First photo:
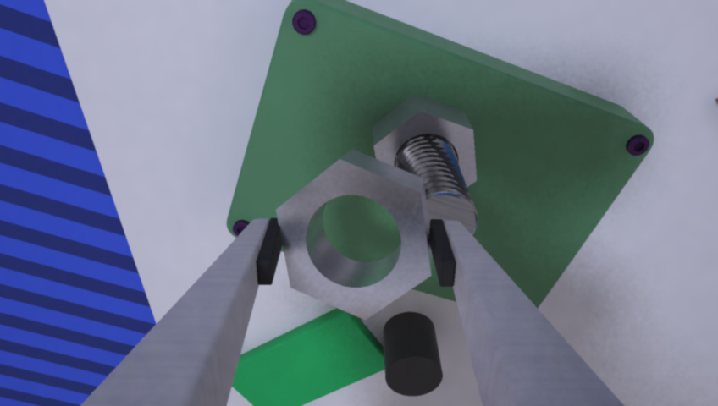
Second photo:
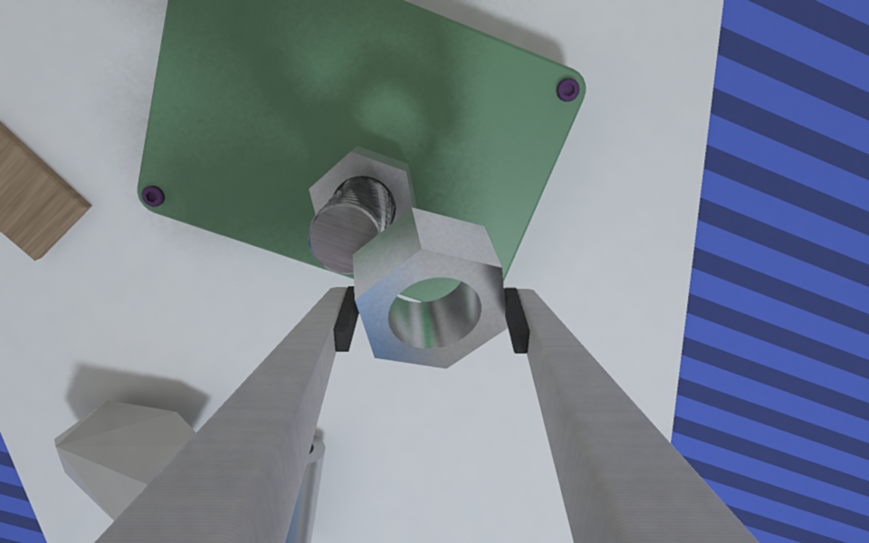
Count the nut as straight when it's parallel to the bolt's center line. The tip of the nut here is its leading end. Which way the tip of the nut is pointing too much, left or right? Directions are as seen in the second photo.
It points too much to the left.
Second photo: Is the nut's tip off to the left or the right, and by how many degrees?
The left, 14°
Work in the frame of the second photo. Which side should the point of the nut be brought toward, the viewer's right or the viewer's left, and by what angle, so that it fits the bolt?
The viewer's right, 14°
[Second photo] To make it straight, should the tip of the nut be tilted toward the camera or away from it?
The tip should be tilted 14° away from the camera.
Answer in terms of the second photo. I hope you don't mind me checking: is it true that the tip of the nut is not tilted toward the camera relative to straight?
No
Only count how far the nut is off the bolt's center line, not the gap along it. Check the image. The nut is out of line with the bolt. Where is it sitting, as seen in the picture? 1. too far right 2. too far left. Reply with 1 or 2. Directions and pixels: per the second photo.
1
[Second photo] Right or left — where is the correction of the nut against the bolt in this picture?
Left
